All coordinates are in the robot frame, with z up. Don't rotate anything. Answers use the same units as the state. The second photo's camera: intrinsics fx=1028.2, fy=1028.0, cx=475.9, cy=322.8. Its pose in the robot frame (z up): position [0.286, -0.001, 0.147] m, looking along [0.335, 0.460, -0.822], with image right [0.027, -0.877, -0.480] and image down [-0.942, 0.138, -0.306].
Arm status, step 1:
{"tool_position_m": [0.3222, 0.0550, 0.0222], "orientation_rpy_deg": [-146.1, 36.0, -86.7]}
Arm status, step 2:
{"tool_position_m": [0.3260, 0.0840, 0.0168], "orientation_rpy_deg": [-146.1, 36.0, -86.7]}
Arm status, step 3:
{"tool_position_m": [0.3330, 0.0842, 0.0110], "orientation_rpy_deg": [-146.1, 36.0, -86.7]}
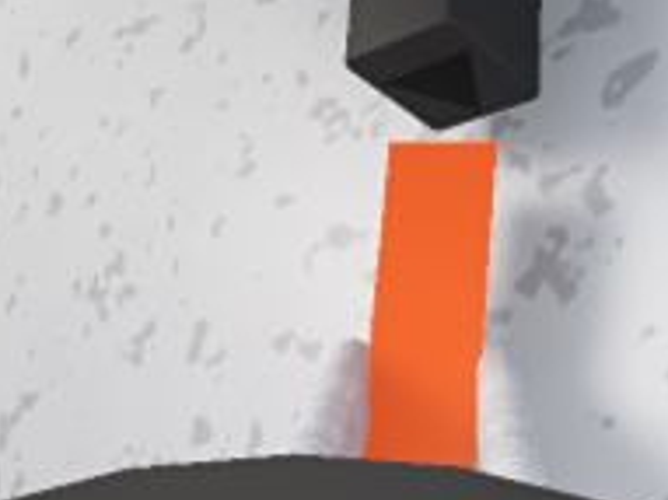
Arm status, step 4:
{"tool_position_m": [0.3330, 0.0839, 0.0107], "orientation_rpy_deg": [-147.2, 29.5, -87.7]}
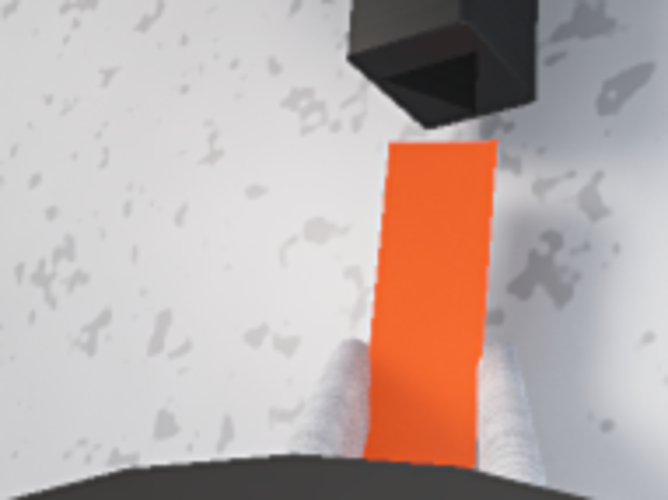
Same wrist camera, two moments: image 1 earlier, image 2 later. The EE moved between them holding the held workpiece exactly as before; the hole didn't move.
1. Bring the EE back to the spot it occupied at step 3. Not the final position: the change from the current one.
[0.0000, 0.0003, 0.0003]
